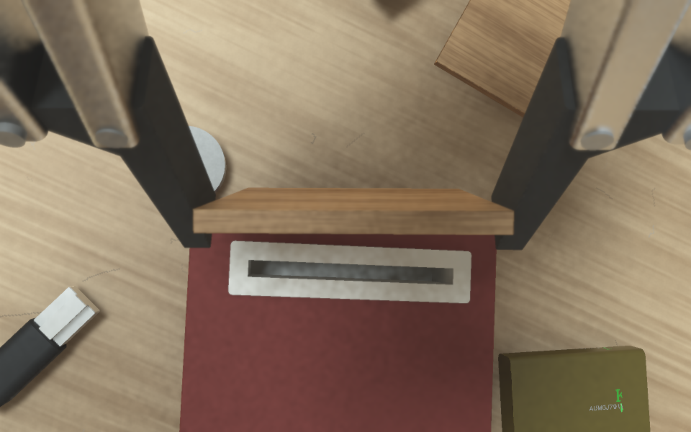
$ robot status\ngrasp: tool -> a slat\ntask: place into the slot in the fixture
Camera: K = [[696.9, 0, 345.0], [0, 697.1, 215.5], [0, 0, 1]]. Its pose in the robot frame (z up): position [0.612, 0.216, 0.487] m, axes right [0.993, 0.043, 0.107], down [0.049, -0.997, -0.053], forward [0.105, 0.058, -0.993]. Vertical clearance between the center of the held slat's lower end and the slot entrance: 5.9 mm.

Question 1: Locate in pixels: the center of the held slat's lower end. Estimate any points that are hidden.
(353, 195)

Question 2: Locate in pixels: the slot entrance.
(352, 272)

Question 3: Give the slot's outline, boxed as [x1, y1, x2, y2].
[247, 259, 453, 284]

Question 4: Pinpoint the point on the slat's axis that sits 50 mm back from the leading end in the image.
(353, 212)

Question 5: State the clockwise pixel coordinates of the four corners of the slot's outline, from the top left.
(248, 259), (453, 268), (453, 284), (247, 276)

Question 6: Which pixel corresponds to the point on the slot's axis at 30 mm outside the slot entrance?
(366, 275)

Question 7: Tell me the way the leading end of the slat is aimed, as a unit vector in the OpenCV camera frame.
[0.01, -0.10, 0.99]

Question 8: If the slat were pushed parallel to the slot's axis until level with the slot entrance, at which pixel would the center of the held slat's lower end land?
(350, 197)

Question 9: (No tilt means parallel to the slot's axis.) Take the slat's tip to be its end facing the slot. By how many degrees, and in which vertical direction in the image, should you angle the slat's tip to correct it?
9° down

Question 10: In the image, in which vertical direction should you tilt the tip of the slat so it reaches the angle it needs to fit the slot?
Down

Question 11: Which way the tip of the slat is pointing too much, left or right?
It points too much to the right.

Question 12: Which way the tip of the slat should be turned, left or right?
It should be turned to the left.

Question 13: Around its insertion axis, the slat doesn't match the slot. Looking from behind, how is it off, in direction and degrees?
Counter-clockwise by 3°

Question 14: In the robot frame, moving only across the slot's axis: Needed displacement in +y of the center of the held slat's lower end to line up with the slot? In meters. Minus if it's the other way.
-0.022

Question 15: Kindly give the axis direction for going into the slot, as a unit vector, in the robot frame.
[0.00, 0.00, -1.00]

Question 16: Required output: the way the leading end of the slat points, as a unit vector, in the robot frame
[0.11, 0.16, -0.98]

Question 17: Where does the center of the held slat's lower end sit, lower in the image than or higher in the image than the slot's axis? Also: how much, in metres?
Higher, 0.022 m

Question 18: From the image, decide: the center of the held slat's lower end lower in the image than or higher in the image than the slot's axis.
Higher

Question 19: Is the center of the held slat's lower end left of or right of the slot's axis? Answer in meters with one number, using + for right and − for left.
0.000
